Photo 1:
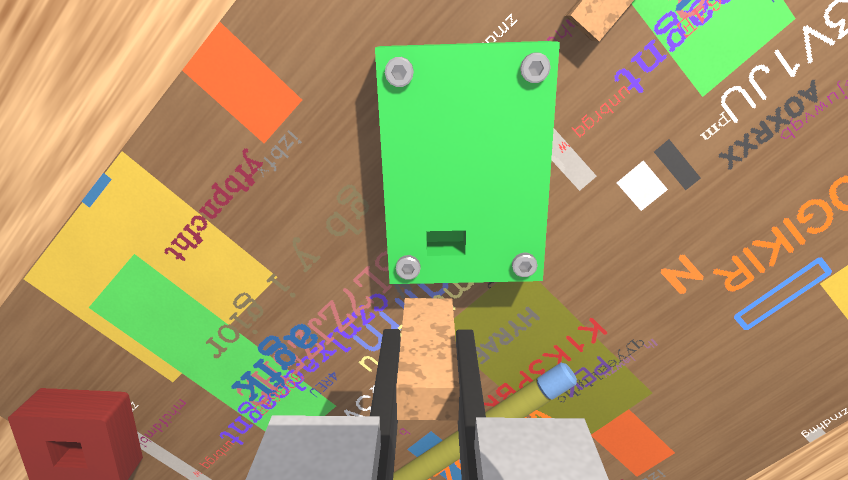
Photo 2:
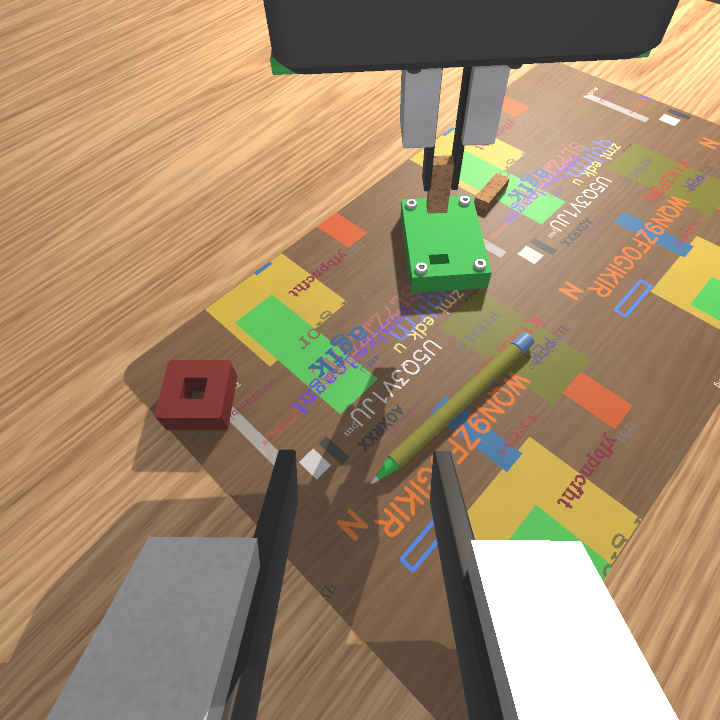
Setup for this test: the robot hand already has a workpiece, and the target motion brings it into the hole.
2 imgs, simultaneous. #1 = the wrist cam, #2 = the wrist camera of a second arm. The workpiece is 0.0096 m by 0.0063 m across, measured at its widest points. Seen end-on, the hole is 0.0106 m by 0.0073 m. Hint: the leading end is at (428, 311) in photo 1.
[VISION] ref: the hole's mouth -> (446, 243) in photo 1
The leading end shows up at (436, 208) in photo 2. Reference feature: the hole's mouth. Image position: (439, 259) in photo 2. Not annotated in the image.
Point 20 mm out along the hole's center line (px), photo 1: (448, 276)
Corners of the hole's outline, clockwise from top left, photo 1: (426, 231), (465, 230), (465, 255), (426, 256)
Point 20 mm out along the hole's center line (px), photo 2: (442, 232)
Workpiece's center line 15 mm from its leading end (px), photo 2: (439, 183)
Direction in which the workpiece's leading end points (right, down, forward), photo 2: [0.03, 0.53, 0.85]
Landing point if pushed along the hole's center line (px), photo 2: (430, 259)
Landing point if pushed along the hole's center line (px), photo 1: (428, 243)

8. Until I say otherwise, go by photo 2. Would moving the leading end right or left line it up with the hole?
Right

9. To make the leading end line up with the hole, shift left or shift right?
Right

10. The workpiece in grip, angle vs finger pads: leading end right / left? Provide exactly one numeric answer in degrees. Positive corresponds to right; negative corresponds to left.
0

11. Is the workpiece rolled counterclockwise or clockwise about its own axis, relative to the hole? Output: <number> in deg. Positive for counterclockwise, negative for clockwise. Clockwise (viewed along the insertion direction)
-2

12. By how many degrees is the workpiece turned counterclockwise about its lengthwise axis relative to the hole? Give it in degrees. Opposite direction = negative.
-2

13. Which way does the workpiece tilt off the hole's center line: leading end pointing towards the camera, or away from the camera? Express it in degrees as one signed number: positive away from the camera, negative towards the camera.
0

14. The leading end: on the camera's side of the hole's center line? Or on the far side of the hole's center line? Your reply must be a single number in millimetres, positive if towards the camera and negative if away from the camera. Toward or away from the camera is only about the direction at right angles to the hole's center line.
1

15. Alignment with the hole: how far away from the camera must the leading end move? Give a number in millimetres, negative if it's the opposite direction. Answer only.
1
